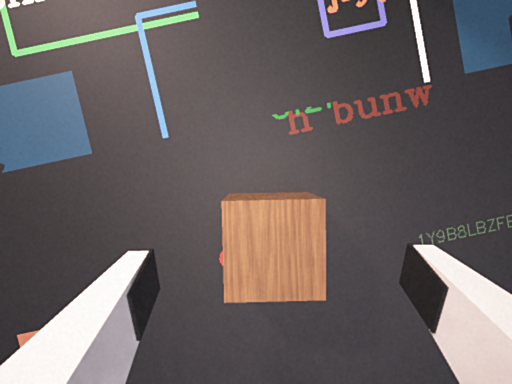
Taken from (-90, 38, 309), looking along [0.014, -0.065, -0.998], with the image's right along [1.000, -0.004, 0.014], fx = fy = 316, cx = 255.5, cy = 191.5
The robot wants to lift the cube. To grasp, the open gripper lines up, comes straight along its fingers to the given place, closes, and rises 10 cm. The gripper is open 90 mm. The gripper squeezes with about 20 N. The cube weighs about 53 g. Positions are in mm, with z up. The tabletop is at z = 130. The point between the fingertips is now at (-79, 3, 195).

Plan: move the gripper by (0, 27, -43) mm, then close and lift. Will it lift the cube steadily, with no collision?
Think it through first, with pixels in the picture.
Open fingertips: (182, 188) and (363, 185)
Their height above the table: 22 mm
Way in: clear.
The fingers overlap it by 27 mm from their tips.
Width at the pads: 44 mm
Once gripped, the pads press on it head-on.
Weight: about 53 g
Center of mass: (271, 240)
The pads can hold that.
Answer: Yes

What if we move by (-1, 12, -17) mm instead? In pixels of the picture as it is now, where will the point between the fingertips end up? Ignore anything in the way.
(273, 226)

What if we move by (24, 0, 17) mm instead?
(361, 281)

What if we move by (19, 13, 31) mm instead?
(360, 251)

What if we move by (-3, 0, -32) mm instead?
(268, 245)

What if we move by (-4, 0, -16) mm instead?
(267, 254)

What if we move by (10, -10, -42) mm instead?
(292, 259)

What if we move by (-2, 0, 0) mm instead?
(276, 266)
